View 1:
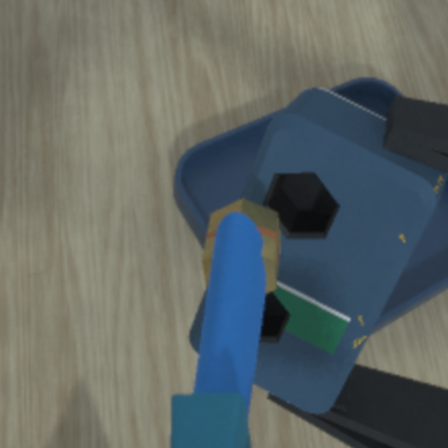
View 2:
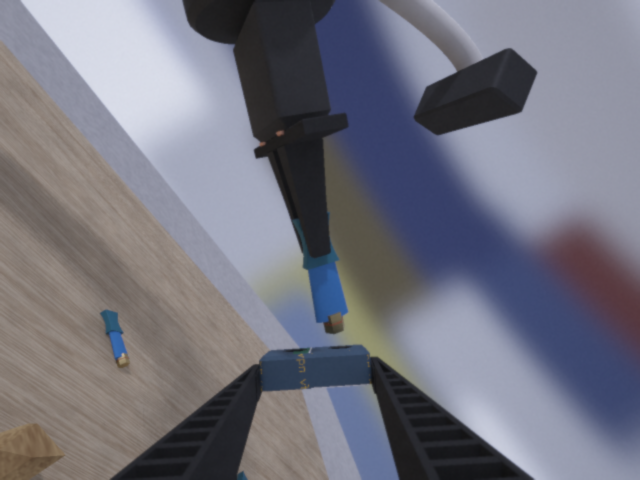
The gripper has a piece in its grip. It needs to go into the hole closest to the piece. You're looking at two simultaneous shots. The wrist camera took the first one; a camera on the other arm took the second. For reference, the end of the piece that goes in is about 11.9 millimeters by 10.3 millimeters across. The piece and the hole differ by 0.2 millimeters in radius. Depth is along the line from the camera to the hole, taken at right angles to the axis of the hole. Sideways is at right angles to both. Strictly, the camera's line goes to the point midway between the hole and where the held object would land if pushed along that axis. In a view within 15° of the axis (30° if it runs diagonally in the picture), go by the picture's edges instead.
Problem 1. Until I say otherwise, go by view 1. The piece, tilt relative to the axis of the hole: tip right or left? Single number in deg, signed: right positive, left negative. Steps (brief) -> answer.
Tip at (246, 225)
30 mm back along its center line: (224, 384)
If it were straight, that would be at (154, 333)
The difference has a component of 86.9 px right
At about 7.91 px/mm, that's 86.9 / 7.91 = 11.0 mm
Its rear end leans asin(11.0 / 30) = 22° that way, so its tip points left
=> -22

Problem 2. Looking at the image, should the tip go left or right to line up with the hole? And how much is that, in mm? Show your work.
Tip at (246, 225), hole at (300, 206)
Gap along the axis ≈ 9.0 mm
Pushed straight in, it lands at (267, 201)
Its miss has a component of 28.6 px left
Scale that way ≈ 6.04 px/mm
Offset = 28.6 / 6.04 = 4.7 mm
=> 4.7 mm right

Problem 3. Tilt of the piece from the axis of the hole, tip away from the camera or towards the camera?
towards

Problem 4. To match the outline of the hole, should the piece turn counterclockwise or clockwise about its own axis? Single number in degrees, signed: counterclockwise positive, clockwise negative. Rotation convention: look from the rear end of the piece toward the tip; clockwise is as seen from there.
-21
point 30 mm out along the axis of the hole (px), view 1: (226, 303)
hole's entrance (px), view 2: (340, 347)
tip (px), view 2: (335, 329)
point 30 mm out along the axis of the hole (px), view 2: (336, 291)
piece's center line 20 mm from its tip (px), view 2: (328, 296)
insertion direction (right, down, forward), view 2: [0.07, 0.99, -0.15]
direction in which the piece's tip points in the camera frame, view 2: [0.20, 0.96, 0.19]
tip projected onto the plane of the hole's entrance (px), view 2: (336, 346)
